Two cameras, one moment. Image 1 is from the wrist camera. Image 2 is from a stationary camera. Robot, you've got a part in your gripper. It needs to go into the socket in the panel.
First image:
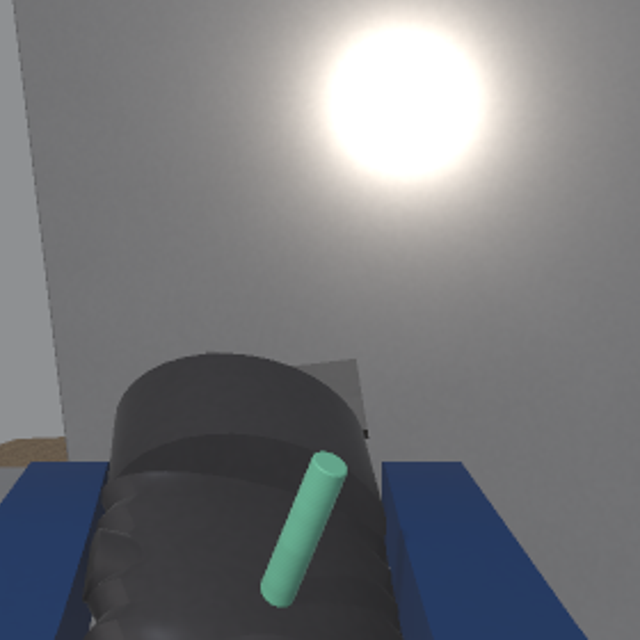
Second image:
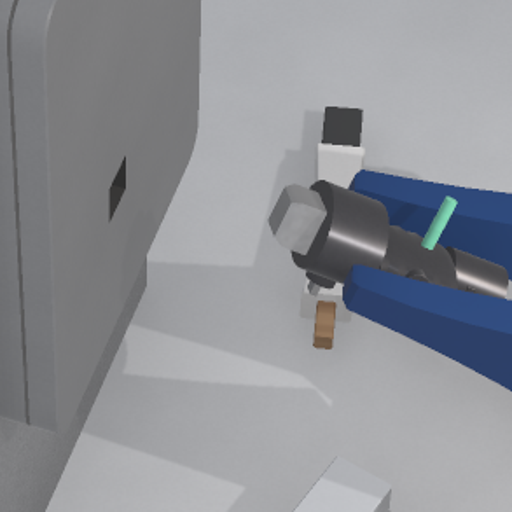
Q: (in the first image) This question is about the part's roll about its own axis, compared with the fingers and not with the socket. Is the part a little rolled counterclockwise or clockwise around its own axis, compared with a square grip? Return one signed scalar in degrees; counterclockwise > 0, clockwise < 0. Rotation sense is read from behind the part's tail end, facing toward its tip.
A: -19
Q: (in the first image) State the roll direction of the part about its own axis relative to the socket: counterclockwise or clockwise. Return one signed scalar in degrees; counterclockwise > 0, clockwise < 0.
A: -30
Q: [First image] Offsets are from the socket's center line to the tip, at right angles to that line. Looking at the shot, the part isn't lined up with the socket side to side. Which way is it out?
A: Left
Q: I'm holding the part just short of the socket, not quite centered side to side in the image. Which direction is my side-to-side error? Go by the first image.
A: Leftward.
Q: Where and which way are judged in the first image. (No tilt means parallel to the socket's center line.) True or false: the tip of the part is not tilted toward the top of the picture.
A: False
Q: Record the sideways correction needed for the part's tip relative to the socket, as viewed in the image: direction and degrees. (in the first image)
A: Right, 16°
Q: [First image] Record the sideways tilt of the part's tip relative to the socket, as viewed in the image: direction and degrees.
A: Left, 16°
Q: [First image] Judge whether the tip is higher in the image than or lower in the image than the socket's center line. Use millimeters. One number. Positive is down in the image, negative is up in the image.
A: -6.2
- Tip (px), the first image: [238, 395]
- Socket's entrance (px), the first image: [324, 402]
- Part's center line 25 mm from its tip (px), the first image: [255, 608]
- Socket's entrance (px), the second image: [117, 189]
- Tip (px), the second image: [279, 211]
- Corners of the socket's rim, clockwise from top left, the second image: [125, 155], [125, 188], [109, 223], [108, 189]
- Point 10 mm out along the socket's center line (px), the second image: [169, 202]
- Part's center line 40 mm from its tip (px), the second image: [479, 287]
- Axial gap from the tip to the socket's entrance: 30.7 mm
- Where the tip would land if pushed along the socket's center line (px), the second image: [115, 169]
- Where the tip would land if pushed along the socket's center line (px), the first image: [305, 347]
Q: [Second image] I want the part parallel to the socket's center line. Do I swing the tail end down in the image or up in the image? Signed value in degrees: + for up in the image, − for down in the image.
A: 6
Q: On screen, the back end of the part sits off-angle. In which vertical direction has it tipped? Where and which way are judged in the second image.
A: Down
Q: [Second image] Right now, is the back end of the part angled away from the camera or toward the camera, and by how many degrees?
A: Away from the camera, 28 degrees
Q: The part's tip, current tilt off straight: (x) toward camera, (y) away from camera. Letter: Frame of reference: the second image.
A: x
